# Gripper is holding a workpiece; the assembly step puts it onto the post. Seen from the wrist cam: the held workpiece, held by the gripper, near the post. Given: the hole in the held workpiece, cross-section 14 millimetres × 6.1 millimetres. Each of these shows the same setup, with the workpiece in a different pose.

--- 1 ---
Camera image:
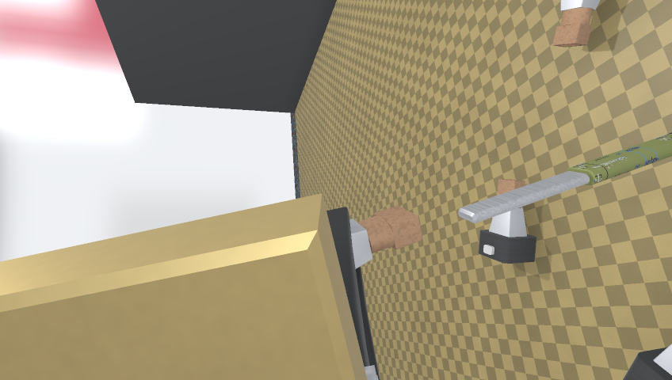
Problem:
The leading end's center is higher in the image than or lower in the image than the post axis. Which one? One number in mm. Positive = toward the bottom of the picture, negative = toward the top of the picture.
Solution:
-5.5
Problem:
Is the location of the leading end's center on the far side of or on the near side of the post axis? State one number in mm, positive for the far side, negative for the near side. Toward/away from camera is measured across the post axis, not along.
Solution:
-3.5
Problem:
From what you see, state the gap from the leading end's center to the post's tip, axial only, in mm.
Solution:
27.2 mm

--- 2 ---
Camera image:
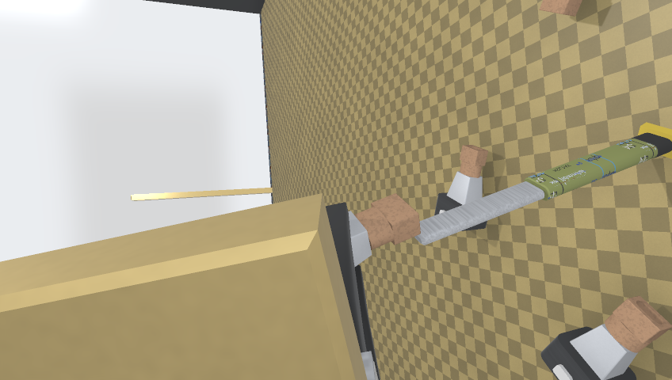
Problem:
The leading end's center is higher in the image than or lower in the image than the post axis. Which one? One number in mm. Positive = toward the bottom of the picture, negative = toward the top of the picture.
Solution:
-10.1
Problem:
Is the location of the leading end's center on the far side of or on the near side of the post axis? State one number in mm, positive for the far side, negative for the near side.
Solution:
-7.3
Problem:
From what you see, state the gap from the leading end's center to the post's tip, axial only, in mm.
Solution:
2.0 mm

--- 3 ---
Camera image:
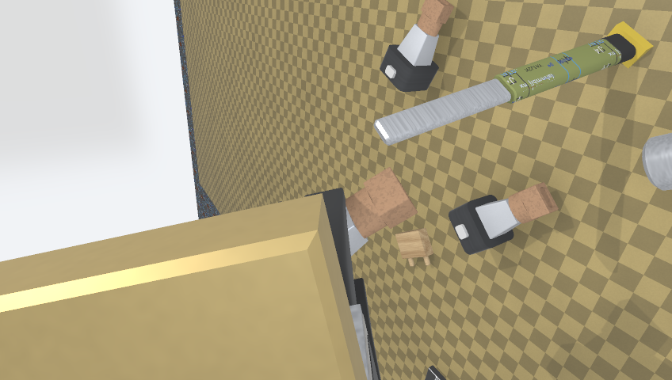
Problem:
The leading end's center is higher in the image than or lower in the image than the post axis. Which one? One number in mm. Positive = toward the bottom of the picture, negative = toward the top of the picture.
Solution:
24.0
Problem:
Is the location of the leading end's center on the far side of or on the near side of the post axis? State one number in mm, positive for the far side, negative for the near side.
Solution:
-10.8
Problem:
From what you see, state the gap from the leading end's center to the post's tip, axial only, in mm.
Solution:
3.9 mm

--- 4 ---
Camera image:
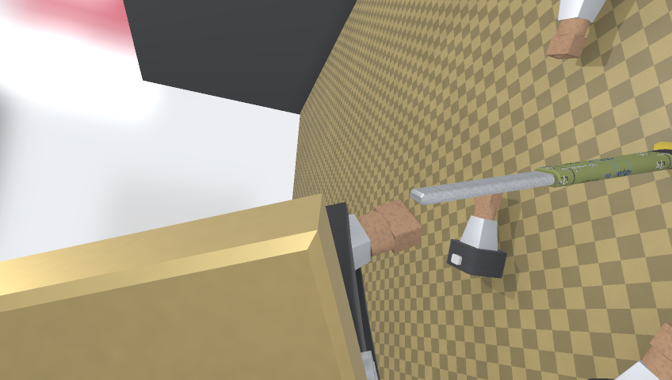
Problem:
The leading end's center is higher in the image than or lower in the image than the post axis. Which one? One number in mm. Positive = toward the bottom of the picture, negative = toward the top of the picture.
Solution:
9.4
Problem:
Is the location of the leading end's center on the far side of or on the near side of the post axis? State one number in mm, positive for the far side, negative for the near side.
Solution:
3.6
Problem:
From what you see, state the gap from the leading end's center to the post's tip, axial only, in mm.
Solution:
2.8 mm

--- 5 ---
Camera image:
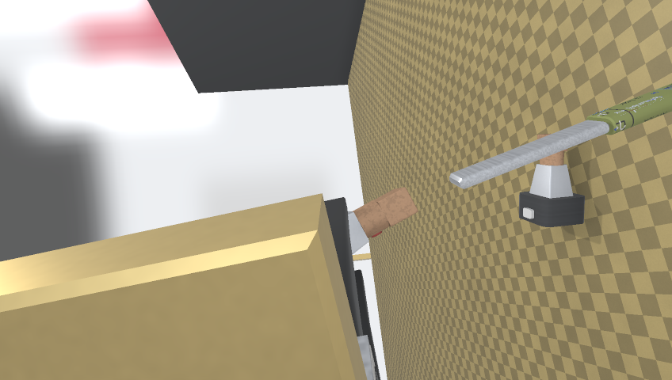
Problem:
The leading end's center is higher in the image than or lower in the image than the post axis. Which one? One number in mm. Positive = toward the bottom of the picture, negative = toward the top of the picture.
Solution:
-0.7
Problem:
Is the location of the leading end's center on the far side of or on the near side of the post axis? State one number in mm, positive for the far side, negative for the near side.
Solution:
-1.7
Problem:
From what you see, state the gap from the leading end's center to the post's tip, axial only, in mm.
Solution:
21.8 mm

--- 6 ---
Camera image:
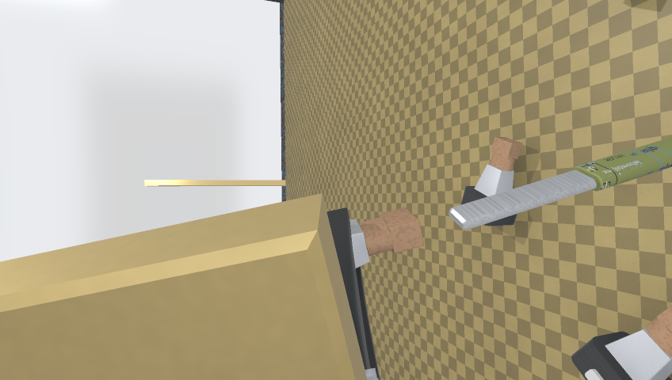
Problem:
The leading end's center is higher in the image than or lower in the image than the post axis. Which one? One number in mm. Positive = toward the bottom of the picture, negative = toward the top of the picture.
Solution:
-2.9
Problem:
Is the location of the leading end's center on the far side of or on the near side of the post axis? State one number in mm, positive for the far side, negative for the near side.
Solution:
3.1
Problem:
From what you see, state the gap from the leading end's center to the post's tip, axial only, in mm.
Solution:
16.6 mm

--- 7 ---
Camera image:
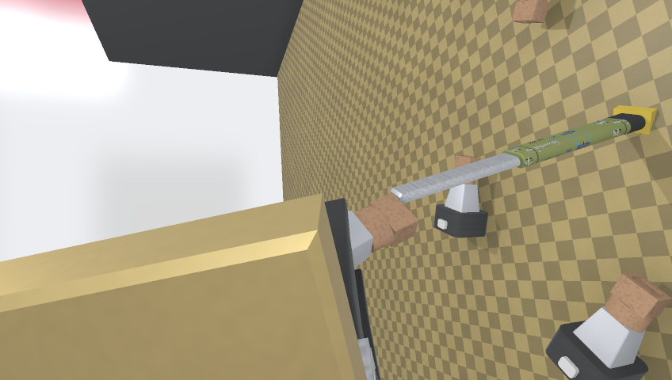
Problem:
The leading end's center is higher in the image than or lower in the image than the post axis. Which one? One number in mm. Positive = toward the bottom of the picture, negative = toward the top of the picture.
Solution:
8.5
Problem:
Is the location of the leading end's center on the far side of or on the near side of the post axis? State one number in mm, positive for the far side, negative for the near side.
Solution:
-7.3
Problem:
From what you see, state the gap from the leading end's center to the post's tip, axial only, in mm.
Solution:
1.8 mm

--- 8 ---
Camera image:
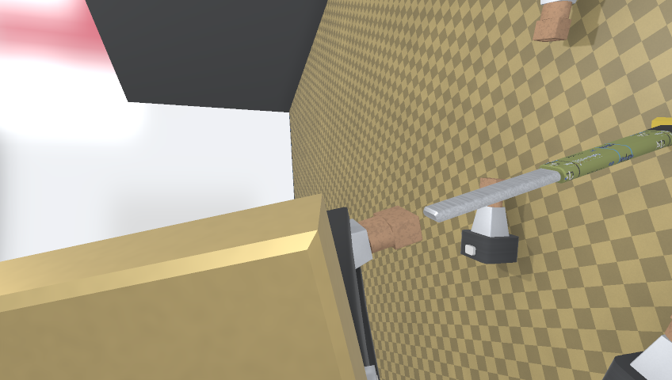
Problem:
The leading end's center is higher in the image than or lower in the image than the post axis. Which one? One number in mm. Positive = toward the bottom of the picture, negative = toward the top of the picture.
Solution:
0.0
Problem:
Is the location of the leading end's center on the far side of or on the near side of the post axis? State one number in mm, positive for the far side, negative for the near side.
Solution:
0.0
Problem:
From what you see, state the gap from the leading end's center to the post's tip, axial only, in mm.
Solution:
9.5 mm
